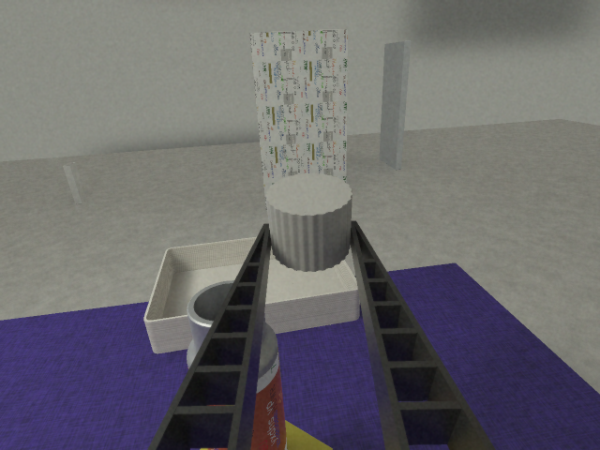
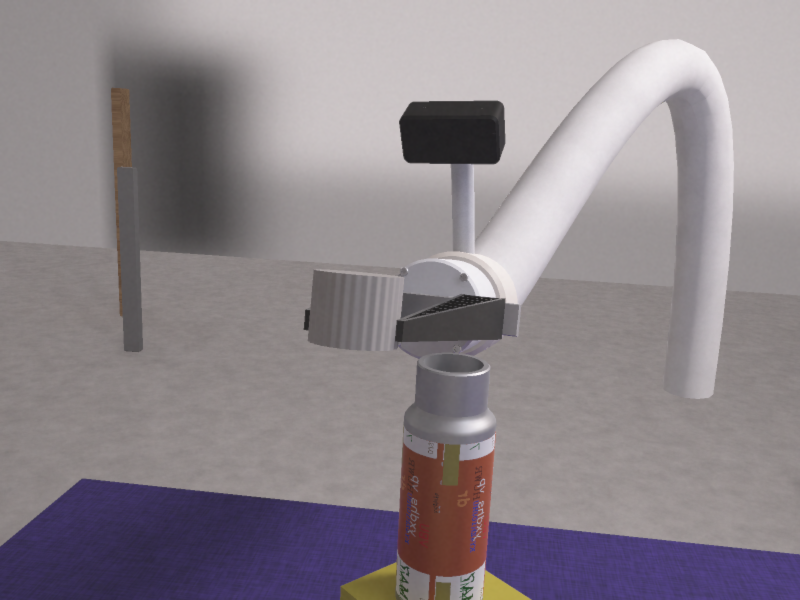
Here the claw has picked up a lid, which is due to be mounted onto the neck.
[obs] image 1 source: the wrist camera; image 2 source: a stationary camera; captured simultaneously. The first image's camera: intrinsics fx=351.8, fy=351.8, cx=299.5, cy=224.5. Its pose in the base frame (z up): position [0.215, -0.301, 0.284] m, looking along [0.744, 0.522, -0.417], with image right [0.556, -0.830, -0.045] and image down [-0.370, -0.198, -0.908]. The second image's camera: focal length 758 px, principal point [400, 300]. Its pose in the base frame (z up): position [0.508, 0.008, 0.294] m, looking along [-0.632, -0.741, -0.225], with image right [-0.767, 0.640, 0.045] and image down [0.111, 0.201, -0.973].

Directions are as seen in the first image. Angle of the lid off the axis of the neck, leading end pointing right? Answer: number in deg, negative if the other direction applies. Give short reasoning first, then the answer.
Leading end at [310, 245]
20 mm back along its center line: [309, 208]
If it were straight, that would be at [309, 205]
The difference has a component of 0.9 px left
At about 2.3 px/mm, that's 0.9 / 2.3 = 0.4 mm
Its top leans asin(0.4 / 20) = 1° that way, so its leading end points right
=> 1
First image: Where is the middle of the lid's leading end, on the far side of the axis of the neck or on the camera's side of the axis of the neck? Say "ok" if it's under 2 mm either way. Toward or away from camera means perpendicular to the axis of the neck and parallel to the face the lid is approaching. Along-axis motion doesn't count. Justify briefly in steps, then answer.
The first image: leading end at [310, 245], neck at [225, 300]
The second image: leading end at [352, 344], neck at [453, 363]
Let g be the gap along the axis, d the offset away from the first image's camera, and s the offset to the right in the first image
s ≈ 38.8 mm
In the first image it looks 16.5 mm out along the axis: 0.82 g + 0.57 d - 0.09 s = 16.5
In the second image it looks 4.7 mm out along the axis: 0.95 g - 0.3 d + 0.02 s = 4.7
Solving: g = 10.5 mm, d = 20.0 mm
=> far side
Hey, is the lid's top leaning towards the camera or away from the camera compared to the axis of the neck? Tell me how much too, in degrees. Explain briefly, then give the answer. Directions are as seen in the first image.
If it were straight, the lid would be seen about 62° from end-on
It's seen about 52° from end-on
Its top leans 62 - 52 = 10° towards the camera, so its leading end points away from the camera
=> towards, 10 degrees
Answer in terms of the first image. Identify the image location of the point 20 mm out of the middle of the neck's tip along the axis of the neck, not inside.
[218, 258]
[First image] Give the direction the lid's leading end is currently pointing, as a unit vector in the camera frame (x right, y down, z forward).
[0.04, 0.82, 0.56]
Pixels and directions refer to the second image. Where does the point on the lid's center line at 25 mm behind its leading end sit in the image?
[358, 281]
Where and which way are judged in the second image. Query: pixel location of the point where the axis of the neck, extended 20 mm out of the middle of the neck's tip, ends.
[456, 316]
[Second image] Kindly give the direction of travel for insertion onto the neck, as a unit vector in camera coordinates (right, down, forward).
[-0.04, 0.97, 0.23]
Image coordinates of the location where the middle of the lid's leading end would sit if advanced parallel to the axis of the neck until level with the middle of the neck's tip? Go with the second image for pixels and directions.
[352, 369]
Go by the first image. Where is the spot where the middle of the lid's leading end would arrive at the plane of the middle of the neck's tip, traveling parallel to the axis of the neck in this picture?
[311, 265]
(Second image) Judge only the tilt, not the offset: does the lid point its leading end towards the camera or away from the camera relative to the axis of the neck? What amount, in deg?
towards, 9 degrees
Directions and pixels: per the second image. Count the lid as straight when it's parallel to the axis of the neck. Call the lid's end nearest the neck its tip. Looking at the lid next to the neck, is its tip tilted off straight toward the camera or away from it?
Its tip is tilted off toward the camera.
